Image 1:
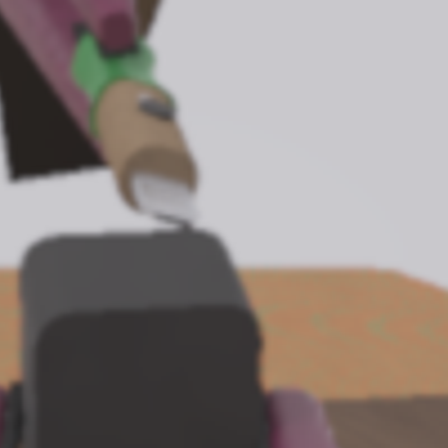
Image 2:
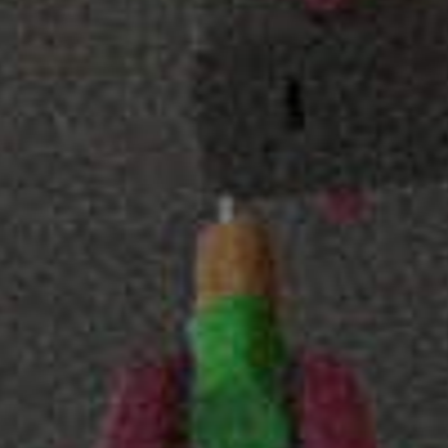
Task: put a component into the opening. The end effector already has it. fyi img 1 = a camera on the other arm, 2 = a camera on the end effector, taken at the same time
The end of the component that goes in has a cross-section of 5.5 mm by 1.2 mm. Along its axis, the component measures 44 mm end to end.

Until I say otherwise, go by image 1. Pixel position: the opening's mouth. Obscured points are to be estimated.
x=106, y=341
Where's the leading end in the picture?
x=173, y=220
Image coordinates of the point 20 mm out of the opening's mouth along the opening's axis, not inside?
x=81, y=250
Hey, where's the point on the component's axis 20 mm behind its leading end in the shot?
x=143, y=143
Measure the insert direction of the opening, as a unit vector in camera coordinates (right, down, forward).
[0.14, 0.48, -0.86]
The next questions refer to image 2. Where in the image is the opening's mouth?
x=296, y=104
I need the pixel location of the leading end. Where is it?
x=238, y=213
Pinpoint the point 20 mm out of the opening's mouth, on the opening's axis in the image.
x=300, y=178
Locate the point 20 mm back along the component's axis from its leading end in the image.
x=237, y=299
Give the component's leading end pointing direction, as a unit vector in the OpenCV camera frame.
[0.00, -0.50, 0.87]
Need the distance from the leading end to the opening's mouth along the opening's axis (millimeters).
10.0 mm
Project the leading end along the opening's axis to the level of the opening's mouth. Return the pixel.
x=238, y=176
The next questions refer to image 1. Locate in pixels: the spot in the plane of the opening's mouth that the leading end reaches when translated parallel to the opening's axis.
x=190, y=265
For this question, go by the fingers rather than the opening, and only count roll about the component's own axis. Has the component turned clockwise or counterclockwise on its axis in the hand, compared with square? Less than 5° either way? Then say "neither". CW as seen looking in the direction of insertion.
counterclockwise
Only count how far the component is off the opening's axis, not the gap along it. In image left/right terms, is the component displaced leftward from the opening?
No
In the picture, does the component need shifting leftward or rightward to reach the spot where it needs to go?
It needs shifting leftward.
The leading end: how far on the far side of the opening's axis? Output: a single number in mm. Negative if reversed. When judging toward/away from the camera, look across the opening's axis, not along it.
-4.6
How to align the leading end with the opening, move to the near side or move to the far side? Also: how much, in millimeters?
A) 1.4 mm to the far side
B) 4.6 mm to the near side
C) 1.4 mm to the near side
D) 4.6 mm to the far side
D
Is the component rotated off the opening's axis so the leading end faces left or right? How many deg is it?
0°
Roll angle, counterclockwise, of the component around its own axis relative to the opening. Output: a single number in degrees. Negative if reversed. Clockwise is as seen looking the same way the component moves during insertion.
19
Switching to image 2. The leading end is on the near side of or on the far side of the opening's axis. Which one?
far side
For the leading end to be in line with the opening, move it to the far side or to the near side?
near side
